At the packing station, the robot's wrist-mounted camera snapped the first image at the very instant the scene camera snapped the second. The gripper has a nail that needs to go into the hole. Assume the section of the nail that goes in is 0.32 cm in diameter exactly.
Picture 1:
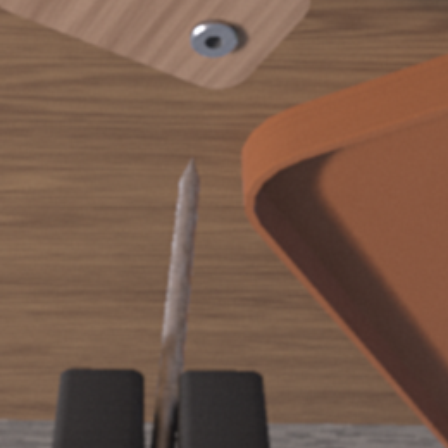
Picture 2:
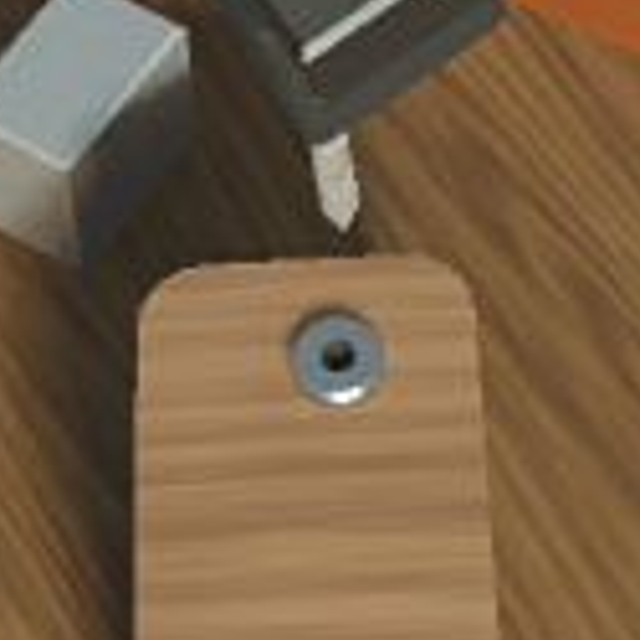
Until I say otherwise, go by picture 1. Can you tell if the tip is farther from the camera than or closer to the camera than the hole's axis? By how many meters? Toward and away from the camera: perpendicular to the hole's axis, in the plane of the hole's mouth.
closer, 0.0013 m
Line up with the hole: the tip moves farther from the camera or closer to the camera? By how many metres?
farther, 0.0013 m
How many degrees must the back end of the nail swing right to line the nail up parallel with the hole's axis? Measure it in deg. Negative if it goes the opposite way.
+5
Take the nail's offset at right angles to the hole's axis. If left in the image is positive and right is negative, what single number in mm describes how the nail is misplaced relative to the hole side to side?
+4.5 mm
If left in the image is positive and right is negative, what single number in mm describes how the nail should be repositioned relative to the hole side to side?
-4.5 mm
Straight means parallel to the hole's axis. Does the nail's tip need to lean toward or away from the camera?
It needs to lean toward the camera.
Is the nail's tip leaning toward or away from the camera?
It's leaning away from the camera.
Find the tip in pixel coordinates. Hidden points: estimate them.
(192, 159)
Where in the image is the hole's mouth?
(213, 42)
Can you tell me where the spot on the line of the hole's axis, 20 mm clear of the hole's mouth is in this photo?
(217, 123)
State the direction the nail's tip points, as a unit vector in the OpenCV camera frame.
[0.11, -0.64, 0.76]
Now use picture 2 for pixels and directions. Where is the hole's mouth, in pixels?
(337, 355)
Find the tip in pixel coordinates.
(343, 226)
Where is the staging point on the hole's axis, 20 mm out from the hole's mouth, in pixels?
(330, 239)
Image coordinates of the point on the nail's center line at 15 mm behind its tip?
(330, 148)
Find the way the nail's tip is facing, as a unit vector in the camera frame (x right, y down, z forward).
[0.05, 0.55, 0.83]
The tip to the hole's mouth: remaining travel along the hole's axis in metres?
0.0287 m
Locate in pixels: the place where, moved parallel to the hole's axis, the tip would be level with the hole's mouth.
(353, 395)
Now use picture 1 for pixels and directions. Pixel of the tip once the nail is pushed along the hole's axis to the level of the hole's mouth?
(190, 38)
